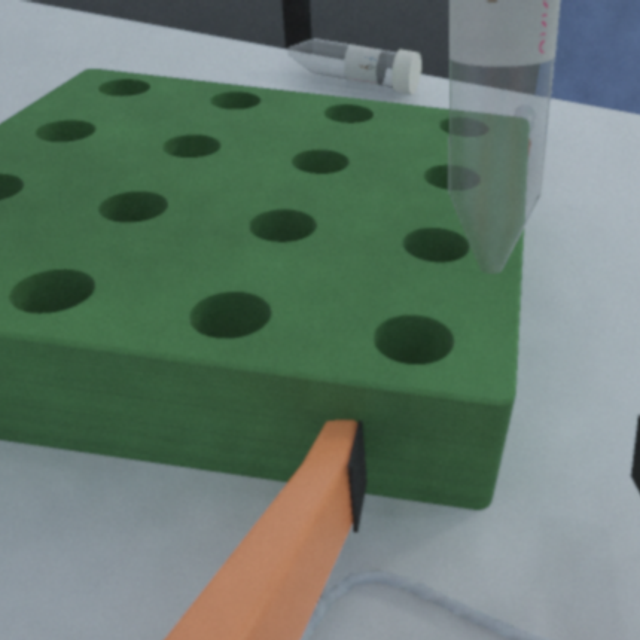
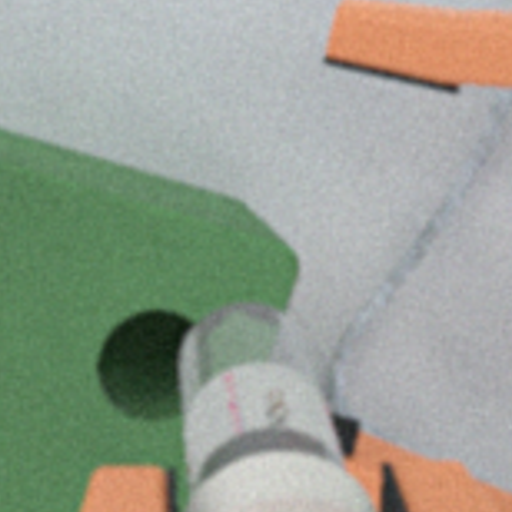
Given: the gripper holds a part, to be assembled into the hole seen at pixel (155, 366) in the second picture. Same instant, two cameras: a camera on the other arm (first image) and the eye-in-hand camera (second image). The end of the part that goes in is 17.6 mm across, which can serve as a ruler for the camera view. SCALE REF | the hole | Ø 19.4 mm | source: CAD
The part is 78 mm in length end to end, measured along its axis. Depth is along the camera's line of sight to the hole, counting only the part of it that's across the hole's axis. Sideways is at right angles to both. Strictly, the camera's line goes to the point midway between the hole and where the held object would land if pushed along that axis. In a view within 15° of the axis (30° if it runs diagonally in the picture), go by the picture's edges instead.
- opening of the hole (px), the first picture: x=413, y=338
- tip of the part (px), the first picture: x=491, y=269
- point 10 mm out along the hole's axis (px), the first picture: x=416, y=303
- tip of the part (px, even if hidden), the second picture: x=237, y=325
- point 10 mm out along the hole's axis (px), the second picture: x=164, y=385
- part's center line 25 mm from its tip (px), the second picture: x=249, y=389
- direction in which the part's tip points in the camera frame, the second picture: [0.02, -0.44, 0.90]
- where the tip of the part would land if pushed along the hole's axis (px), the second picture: x=209, y=285
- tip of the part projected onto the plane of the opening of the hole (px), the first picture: x=476, y=358
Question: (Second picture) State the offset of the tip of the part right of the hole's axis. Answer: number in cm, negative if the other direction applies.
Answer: 1.41
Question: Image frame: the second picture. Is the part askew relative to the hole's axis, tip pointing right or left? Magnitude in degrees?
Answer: 8 deg right
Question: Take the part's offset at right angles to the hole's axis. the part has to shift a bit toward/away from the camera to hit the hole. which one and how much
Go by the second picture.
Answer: away, 7.4 mm
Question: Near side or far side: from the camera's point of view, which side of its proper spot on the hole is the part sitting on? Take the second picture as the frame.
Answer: Near side
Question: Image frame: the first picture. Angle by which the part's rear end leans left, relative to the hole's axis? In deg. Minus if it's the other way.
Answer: 5
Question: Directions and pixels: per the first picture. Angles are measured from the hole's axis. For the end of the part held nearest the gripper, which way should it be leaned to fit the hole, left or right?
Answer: right
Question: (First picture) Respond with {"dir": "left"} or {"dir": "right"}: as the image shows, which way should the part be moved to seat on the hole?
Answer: {"dir": "left"}
